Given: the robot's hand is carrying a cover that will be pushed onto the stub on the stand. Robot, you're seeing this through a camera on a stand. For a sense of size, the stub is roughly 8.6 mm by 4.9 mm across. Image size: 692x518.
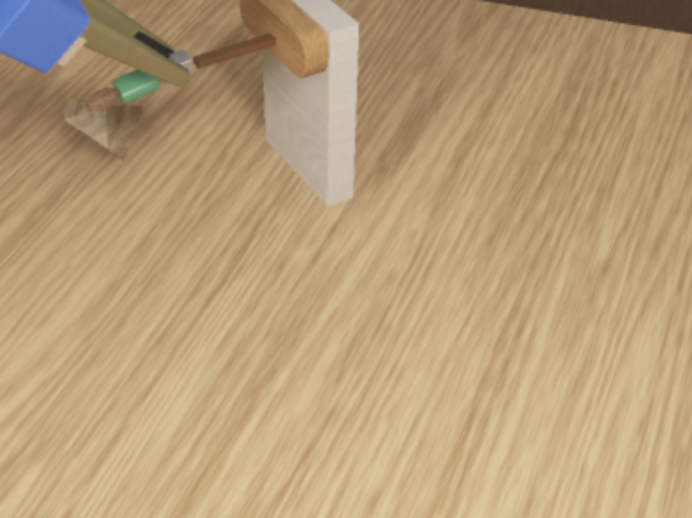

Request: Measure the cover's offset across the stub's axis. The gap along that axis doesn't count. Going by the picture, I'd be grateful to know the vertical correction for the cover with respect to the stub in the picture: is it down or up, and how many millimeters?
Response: Down, 2.4 mm

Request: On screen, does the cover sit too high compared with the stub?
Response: Yes

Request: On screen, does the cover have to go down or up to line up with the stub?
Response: Down

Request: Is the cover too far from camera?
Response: No

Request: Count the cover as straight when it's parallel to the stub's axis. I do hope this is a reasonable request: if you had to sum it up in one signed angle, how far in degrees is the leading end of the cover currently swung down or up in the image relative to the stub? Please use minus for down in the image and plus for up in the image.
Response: +6.8°

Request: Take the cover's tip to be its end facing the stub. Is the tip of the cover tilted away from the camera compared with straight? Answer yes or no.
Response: no
